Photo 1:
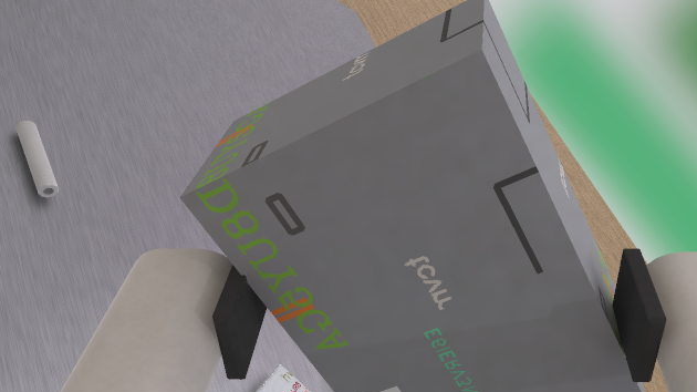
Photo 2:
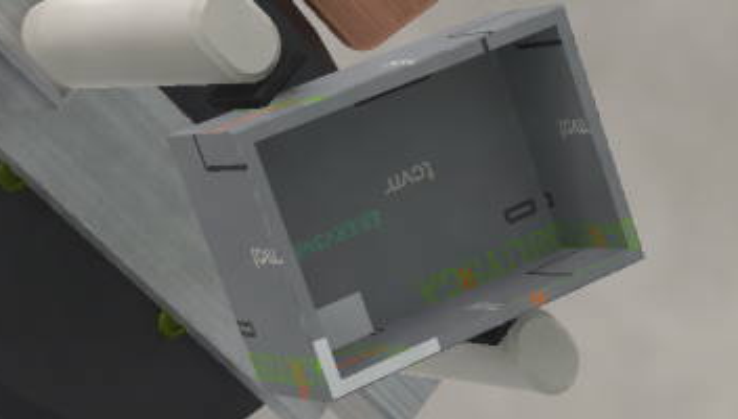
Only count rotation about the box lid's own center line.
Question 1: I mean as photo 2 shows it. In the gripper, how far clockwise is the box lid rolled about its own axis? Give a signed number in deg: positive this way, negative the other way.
27
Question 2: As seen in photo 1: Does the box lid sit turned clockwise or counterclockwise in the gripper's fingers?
counterclockwise
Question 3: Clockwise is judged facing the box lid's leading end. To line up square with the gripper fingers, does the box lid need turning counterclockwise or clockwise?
counterclockwise
